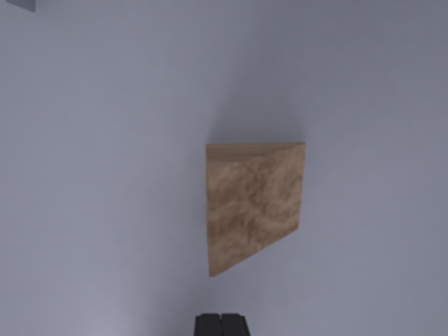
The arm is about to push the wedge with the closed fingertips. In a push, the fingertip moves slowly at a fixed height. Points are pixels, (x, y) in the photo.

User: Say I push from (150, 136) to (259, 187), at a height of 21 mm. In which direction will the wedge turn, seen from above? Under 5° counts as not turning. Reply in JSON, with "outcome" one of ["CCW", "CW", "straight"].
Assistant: {"outcome": "CW"}
